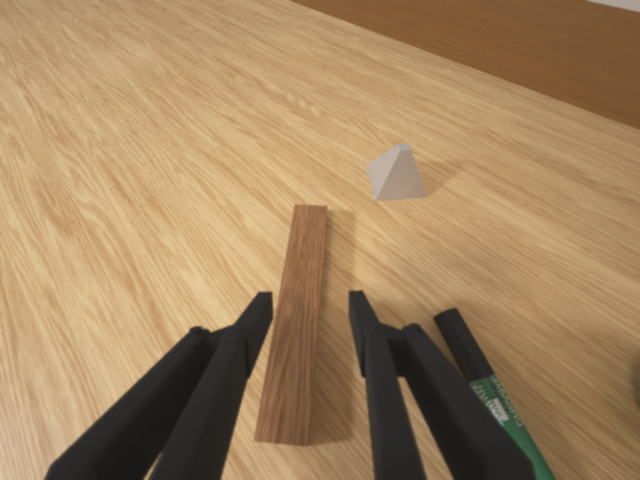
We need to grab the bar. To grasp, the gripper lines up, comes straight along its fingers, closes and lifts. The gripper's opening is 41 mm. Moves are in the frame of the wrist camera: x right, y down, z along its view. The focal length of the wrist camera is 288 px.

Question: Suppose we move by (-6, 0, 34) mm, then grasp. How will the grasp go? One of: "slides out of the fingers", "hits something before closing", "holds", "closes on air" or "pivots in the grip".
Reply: holds

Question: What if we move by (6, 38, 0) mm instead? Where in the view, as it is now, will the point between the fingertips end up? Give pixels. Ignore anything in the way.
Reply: (321, 373)

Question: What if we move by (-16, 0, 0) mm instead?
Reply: (281, 304)
